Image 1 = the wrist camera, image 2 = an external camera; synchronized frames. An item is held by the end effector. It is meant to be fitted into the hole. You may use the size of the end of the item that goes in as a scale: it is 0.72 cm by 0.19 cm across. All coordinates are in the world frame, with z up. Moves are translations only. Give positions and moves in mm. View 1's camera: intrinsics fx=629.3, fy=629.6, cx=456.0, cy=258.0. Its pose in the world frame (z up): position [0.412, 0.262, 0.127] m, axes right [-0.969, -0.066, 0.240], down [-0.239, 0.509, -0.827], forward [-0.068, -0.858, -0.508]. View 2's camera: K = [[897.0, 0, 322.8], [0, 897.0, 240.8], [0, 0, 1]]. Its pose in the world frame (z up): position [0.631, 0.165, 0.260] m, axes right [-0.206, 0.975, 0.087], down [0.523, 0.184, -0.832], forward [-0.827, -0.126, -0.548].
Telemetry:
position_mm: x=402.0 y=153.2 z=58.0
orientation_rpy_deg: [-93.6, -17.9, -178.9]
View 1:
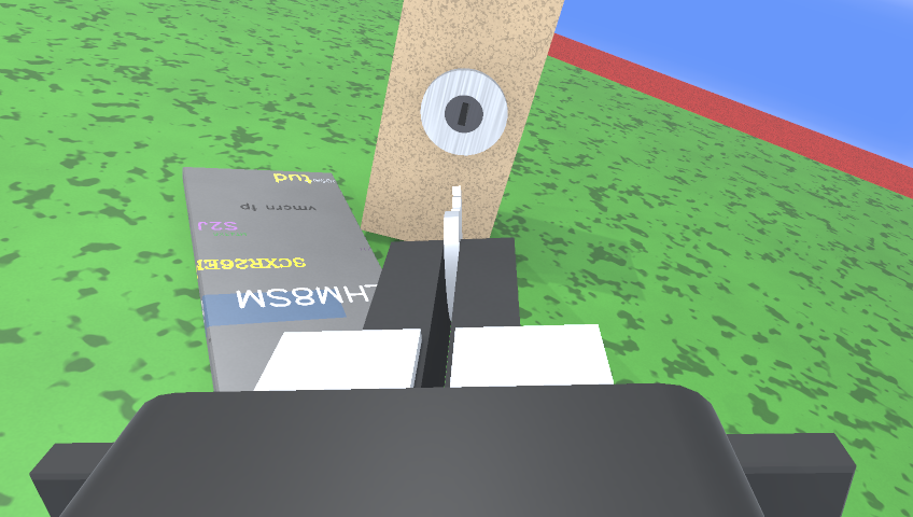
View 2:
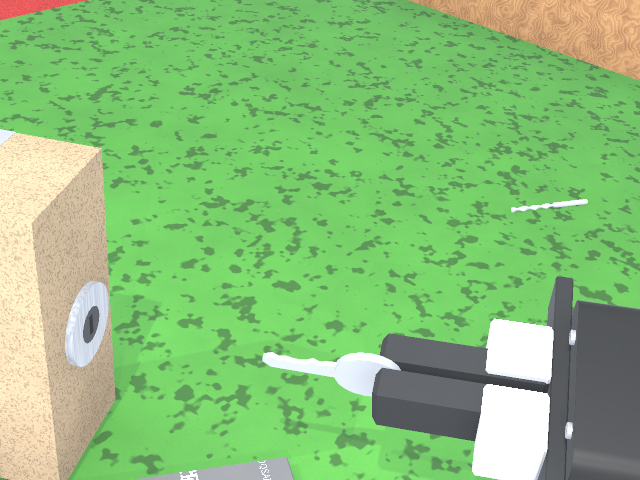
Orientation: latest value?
[-93.6, -17.9, -178.9]
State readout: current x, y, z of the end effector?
x=402.0 y=153.2 z=58.0
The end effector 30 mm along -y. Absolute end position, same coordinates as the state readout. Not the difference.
x=402.0 y=123.2 z=58.0
